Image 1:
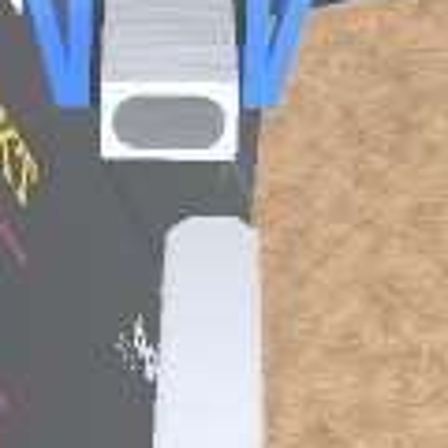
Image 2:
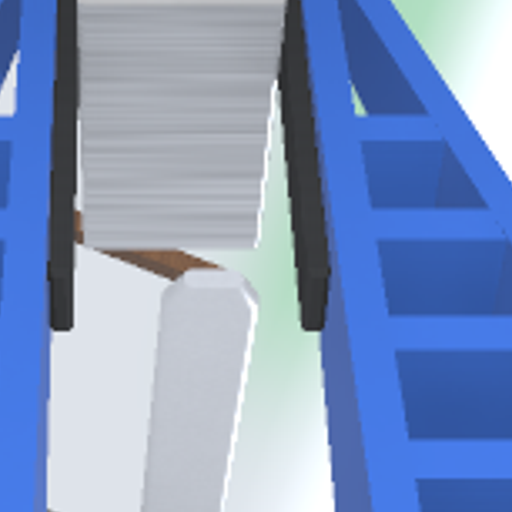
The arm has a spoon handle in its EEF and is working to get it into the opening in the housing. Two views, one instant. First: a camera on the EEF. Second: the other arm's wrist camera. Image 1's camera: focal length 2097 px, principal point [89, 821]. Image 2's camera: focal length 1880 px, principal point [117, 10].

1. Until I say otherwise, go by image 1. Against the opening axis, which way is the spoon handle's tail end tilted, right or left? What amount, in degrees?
left, 2°
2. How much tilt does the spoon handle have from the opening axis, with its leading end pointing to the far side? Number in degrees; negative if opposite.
1
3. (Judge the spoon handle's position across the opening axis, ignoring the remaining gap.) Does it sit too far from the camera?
Yes.
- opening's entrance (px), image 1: [169, 122]
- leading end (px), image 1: [213, 225]
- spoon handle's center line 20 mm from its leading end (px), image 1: [211, 304]
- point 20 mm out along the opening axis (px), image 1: [170, 195]
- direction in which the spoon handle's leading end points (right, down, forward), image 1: [0.05, -0.64, 0.77]
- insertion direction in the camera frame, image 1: [0.02, -0.65, 0.76]
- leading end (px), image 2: [213, 278]
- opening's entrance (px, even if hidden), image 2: [170, 208]
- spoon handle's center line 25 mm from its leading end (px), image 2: [197, 394]
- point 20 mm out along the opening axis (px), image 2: [165, 313]
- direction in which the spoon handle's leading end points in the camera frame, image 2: [0.03, -0.64, -0.77]
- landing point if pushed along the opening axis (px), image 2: [221, 175]
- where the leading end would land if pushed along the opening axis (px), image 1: [209, 154]
